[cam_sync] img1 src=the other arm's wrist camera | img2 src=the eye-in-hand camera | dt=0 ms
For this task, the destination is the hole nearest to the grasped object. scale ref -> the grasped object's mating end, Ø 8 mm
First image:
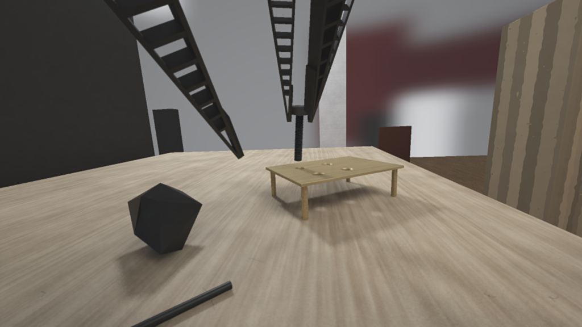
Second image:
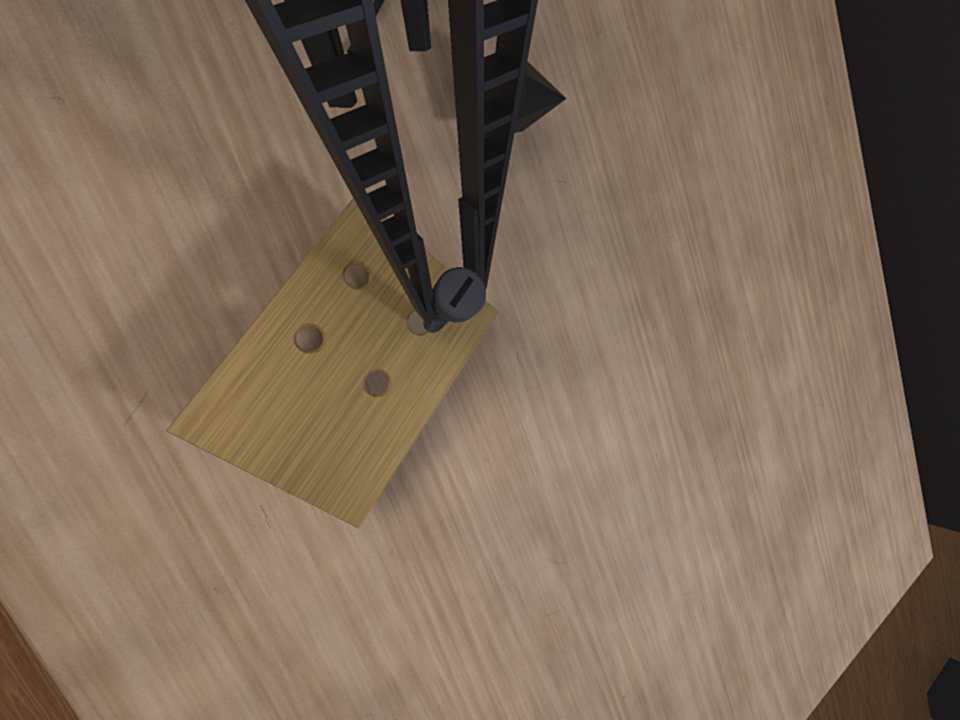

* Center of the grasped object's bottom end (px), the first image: (297, 160)
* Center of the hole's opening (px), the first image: (300, 168)
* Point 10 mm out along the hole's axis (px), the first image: (300, 157)
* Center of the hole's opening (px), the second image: (419, 322)
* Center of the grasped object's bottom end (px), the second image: (432, 323)
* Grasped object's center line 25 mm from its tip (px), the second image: (444, 310)
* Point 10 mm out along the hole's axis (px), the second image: (426, 320)
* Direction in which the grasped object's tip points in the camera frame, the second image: [-0.27, 0.09, 0.96]
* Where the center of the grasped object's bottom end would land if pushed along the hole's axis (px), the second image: (427, 324)
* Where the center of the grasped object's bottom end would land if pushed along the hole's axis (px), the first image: (298, 167)
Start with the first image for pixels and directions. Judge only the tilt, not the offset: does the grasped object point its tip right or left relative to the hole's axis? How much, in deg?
4° left
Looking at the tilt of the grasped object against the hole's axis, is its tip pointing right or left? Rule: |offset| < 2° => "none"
Left
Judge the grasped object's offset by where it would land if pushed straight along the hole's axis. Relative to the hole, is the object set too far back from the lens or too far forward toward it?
Too far back from the lens, 2.3 mm.
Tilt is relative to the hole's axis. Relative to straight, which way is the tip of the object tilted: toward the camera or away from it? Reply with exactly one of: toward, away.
away
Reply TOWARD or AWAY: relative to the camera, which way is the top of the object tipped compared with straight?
TOWARD
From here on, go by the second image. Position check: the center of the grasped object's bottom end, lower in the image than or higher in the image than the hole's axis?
Lower
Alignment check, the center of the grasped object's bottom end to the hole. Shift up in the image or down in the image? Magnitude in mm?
1.6 mm up
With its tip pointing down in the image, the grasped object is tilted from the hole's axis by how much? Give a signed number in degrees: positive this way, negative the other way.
8
